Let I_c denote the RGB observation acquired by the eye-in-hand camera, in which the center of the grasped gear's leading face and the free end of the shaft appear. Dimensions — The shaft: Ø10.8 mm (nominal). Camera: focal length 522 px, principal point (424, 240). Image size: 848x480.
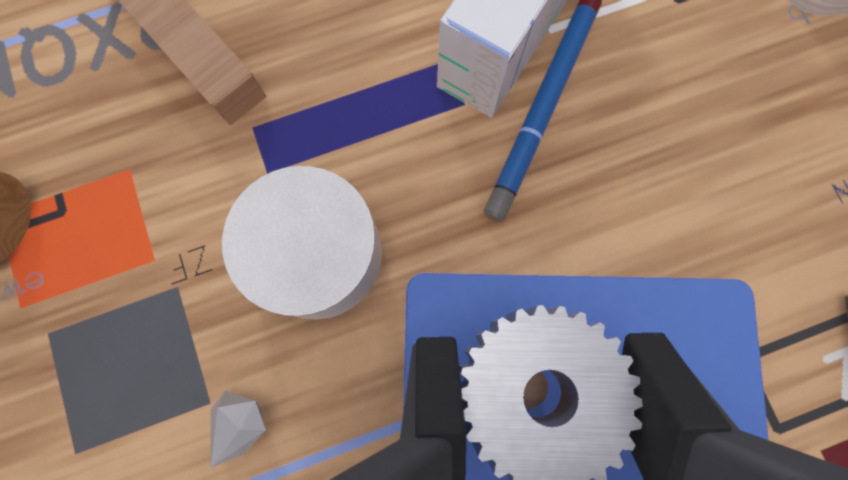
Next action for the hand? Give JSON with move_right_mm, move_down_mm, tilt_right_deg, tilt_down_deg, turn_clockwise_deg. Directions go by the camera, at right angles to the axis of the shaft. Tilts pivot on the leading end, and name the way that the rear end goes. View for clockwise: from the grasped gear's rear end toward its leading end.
{"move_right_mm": 0.3, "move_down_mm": -0.1, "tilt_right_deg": 0, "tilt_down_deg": 0, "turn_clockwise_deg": 0}
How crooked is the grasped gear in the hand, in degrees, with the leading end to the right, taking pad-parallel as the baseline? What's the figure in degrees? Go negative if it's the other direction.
0
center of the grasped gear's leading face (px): (536, 391)
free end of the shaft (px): (527, 386)
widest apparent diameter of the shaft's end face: 43 px
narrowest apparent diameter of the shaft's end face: 41 px
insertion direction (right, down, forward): [0.00, 0.19, 0.98]
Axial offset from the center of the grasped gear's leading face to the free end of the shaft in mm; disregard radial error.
Hard to tell from nearly end-on: roughly 7 to 22 mm. A look from the side would settle it.
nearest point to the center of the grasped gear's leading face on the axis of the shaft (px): (537, 391)
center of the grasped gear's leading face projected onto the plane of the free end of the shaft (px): (526, 387)
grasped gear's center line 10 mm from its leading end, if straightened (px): (545, 395)
